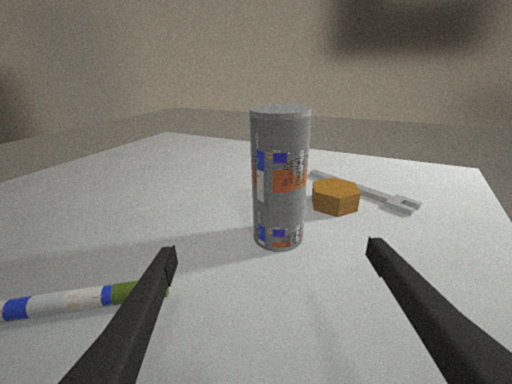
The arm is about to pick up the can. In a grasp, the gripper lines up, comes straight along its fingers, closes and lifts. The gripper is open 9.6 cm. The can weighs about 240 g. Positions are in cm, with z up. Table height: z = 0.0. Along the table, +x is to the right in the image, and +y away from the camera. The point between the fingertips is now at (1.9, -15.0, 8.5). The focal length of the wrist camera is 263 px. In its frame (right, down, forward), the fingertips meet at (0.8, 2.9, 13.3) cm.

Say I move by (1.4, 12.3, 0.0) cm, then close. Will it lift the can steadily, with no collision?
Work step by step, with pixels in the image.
Open fingertips: (227, 166) and (331, 162)
Their height above the table: 8.5 cm
Way in: clear.
The fingers overlap it by 2.2 cm from their tips.
Width at the pads: 5.1 cm
Once gripped, the pads press on it about 10° from head-on.
Weight: about 240 g
Center of mass: (278, 179)
The pads can hold that.
Answer: Yes.

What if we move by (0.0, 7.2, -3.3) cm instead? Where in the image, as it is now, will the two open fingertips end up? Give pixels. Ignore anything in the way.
(207, 227) and (326, 222)

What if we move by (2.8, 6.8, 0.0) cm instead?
(240, 192) and (370, 187)

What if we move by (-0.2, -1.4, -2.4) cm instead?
(172, 311) and (365, 302)

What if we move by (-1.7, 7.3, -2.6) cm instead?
(185, 220) and (305, 215)

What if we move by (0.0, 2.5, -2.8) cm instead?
(194, 263) and (345, 256)

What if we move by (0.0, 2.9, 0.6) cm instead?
(188, 213) and (349, 207)

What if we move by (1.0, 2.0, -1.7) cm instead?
(206, 254) and (365, 247)

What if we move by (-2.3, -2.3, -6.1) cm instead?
(140, 375) and (321, 366)
